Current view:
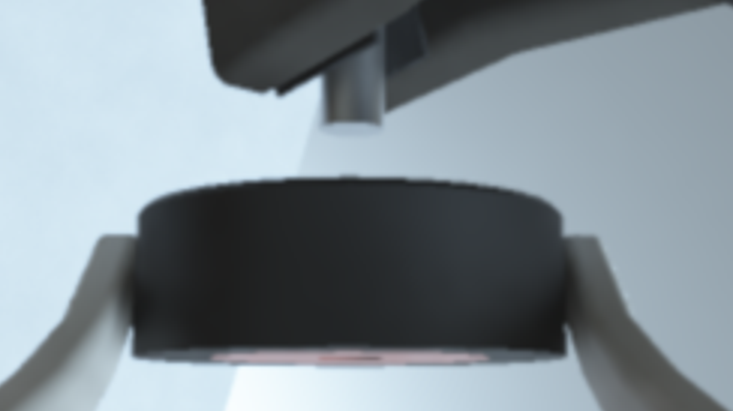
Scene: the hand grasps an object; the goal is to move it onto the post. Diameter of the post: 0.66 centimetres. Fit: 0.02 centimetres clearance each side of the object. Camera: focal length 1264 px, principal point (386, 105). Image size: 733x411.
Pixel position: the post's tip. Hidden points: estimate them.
(351, 129)
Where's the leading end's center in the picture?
(351, 213)
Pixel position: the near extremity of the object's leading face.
(351, 174)
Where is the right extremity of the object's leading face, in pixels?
(559, 214)
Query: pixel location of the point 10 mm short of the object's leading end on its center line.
(350, 314)
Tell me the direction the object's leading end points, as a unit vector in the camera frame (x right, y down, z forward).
[0.00, -0.97, 0.24]
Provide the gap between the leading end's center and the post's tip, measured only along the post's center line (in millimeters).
8.6 mm
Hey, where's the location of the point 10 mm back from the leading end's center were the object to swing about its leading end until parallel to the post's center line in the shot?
(350, 314)
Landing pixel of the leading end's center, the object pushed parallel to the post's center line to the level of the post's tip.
(351, 129)
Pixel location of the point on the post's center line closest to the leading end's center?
(351, 213)
